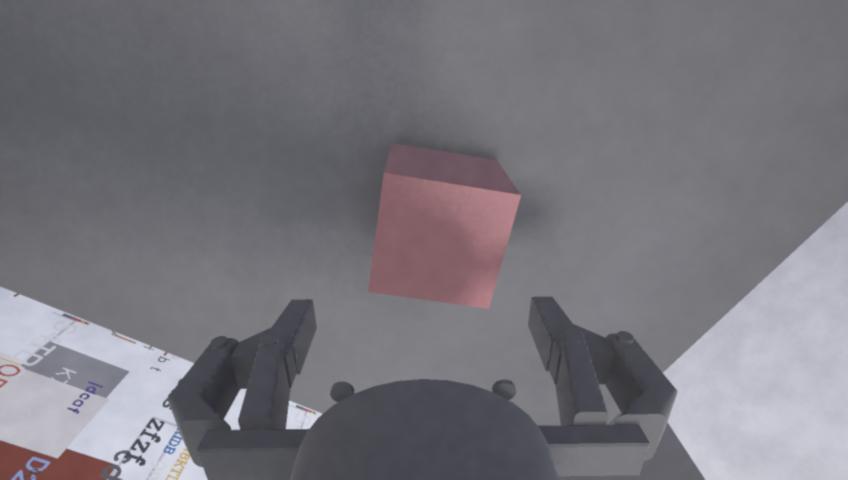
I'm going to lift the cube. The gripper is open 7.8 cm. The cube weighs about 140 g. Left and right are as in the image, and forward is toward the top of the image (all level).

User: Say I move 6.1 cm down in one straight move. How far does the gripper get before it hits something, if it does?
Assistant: All the way

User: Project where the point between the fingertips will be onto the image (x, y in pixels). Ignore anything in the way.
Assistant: (421, 240)

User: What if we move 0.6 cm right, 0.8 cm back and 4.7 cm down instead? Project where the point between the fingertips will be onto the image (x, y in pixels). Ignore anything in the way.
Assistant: (434, 268)

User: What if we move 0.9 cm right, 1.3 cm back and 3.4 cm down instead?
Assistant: (442, 292)

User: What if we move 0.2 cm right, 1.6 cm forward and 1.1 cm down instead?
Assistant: (427, 258)

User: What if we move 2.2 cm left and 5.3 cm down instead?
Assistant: (376, 248)

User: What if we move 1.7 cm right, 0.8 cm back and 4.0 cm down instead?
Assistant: (458, 276)

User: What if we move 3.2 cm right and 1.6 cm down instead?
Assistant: (502, 288)
